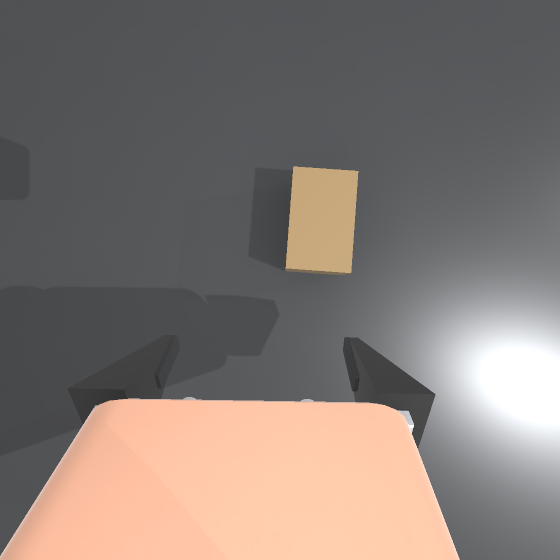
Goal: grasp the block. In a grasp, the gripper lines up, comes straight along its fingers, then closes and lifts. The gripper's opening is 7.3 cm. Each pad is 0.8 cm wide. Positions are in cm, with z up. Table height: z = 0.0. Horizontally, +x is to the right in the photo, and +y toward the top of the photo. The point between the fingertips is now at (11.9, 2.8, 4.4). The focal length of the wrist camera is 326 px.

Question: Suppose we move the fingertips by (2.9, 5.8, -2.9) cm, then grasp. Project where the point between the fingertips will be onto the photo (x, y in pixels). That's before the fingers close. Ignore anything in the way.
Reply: (318, 224)

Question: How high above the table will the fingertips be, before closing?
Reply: 1.5 cm

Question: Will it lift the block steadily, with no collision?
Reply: Yes.
